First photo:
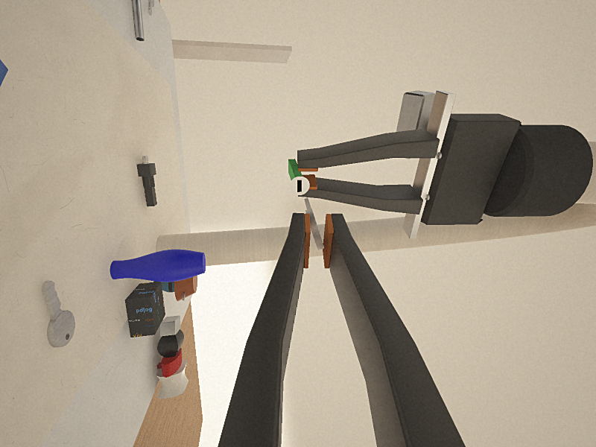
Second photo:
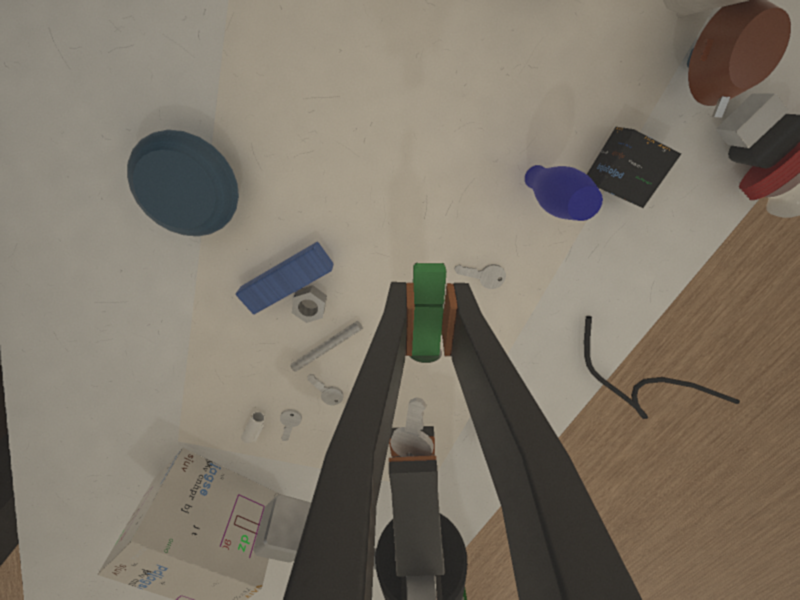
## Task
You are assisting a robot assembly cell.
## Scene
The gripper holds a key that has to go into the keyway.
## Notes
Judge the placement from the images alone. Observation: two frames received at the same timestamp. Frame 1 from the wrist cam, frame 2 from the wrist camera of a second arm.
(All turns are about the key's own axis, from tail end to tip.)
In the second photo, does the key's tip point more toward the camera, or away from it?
toward

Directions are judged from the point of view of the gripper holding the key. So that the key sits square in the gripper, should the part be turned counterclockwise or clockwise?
clockwise

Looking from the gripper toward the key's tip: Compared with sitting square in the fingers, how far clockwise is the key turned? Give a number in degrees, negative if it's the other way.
-19
